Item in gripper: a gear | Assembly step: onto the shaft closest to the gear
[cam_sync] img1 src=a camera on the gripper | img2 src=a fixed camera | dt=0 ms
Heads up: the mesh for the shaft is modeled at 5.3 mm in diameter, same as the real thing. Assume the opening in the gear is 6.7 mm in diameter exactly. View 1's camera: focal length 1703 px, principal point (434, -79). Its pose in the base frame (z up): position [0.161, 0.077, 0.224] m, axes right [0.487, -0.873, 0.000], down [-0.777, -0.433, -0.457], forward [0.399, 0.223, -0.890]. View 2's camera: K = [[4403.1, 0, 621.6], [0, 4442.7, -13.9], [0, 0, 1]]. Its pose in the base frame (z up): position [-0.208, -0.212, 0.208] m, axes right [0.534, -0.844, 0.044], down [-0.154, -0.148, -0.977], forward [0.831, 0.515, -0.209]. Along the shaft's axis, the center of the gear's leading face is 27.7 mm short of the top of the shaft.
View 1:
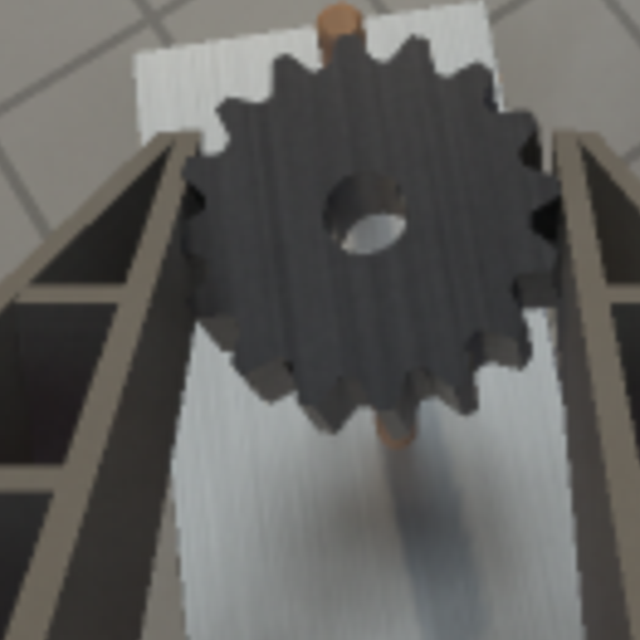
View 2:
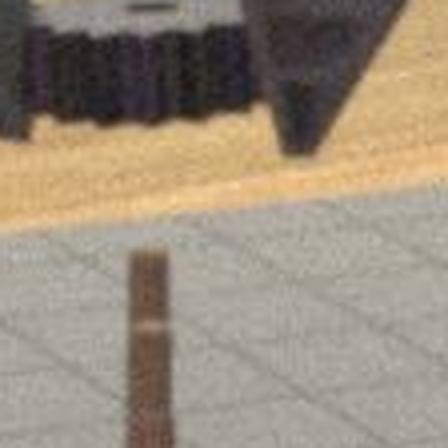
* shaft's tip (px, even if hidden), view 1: (387, 333)
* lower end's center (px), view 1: (381, 251)
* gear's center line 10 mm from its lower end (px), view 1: (367, 215)
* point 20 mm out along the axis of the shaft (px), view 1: (381, 278)
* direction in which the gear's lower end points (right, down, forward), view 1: [0.09, 0.46, 0.88]
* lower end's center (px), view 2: (158, 98)
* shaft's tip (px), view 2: (151, 325)
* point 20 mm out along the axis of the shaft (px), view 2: (154, 162)
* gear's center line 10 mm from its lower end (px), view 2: (152, 15)
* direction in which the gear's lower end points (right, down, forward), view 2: [0.04, 0.98, 0.20]
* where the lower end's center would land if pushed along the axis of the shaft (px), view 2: (152, 325)
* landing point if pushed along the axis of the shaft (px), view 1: (389, 331)
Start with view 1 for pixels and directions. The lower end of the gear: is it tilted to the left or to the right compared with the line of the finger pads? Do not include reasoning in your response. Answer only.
right
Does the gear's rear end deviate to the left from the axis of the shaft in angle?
yes
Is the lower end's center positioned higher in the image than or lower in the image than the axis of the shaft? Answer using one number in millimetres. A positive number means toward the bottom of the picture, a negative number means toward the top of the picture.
-0.2
